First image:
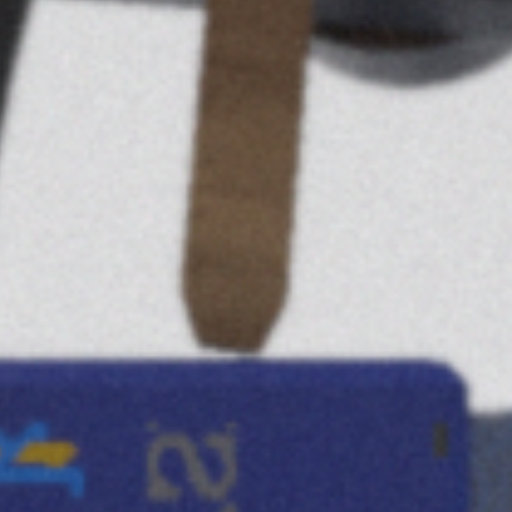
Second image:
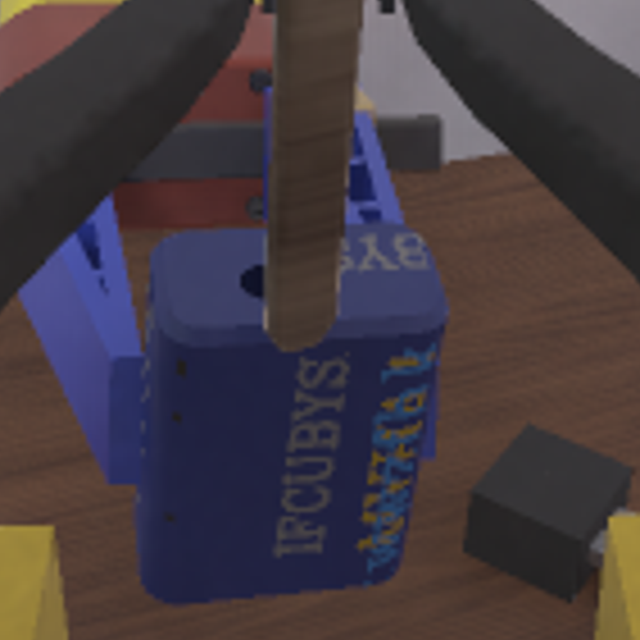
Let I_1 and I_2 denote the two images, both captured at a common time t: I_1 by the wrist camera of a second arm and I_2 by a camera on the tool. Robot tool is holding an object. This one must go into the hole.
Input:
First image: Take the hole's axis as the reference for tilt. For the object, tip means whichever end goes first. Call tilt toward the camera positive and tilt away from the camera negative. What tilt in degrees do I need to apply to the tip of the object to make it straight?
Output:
-13.1°
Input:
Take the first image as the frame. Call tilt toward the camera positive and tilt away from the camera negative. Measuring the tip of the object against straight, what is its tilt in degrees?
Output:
+13.1°
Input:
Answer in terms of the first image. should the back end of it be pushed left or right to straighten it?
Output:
left
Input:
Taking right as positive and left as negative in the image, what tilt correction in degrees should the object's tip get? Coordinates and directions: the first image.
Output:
4.7°
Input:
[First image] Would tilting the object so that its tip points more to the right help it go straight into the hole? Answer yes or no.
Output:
yes
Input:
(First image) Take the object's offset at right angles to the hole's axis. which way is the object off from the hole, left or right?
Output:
left
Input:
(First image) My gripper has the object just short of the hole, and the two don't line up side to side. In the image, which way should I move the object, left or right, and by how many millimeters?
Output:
Right, 0.9 mm
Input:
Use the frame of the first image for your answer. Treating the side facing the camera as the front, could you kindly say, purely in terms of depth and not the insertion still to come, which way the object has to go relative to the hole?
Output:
Toward the front
